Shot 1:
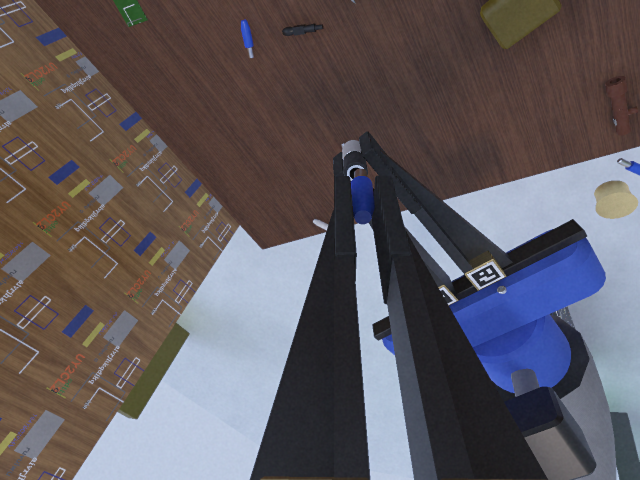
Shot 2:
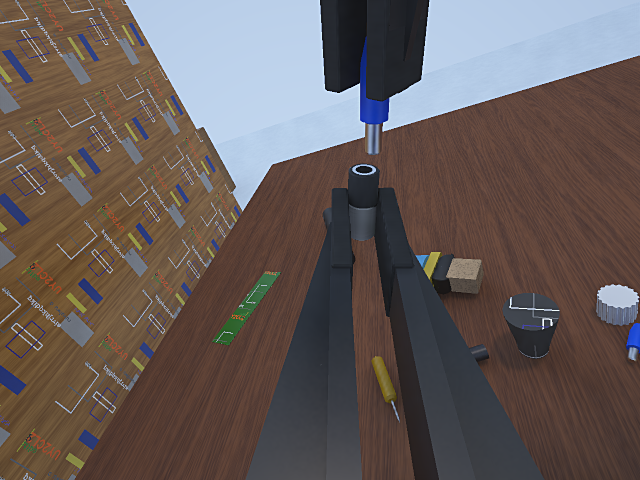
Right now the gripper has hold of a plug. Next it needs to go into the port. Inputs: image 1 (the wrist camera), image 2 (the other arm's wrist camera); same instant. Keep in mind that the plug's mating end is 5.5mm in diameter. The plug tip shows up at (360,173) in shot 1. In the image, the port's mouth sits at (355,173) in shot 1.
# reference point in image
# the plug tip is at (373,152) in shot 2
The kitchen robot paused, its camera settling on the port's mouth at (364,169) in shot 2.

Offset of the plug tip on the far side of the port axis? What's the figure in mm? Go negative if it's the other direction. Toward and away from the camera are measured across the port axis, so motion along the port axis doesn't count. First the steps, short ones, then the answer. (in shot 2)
Shot 2: tip at (373,152), port at (364,169)
Shot 1: tip at (360,173), port at (355,173)
Let g be the gap along the axis, d the offset away from shot 2's camera, and s the offset to the right in shot 2
s ≈ 2.6 mm
In shot 2 it looks 5.5 mm out along the axis: 0.9 g + 0.43 d - 0.01 s = 5.5
In shot 1 it looks 0.3 mm out along the axis: 0.44 g - 0.82 d - 0.38 s = 0.3
Solving: g = 5.5 mm, d = 1.4 mm
=> 1.4
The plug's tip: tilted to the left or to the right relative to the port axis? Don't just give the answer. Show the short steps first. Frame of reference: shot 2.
Tip at (373,152)
10 mm back along its center line: (374,122)
If it were straight, that would be at (375,122)
The difference has a component of 1.1 px to the left
At about 3.24 px/mm, that's 1.1 / 3.24 = 0.3 mm
Its rear end leans asin(0.3 / 10) = 2° that way, so its tip points to the right
=> Right
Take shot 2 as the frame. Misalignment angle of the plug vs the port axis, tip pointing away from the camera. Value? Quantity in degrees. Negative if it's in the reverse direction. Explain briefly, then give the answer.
If it were straight, the plug would be seen about 67° from end-on
It's seen about 68° from end-on
Its rear end leans 68 - 67 = 1° further from the camera, so its tip points nearer to the camera
=> -1
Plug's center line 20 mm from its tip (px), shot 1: (361,197)
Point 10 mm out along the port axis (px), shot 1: (357,184)
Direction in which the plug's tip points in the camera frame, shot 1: [0.06, -0.59, 0.81]
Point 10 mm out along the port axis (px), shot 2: (365,140)
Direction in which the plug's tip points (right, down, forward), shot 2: [0.06, 0.82, 0.57]
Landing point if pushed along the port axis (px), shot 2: (372,168)
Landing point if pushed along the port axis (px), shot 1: (359,167)
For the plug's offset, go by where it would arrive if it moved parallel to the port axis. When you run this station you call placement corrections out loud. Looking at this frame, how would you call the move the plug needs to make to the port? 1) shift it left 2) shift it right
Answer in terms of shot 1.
1
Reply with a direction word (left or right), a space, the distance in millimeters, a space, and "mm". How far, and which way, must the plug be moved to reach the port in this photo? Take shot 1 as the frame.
left 1.9 mm
